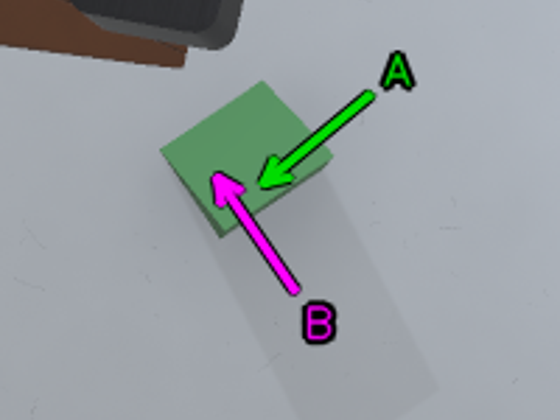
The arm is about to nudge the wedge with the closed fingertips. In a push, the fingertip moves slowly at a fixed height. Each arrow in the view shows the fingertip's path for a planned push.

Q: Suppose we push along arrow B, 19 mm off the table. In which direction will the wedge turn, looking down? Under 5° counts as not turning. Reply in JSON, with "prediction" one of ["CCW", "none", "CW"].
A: {"prediction": "CW"}
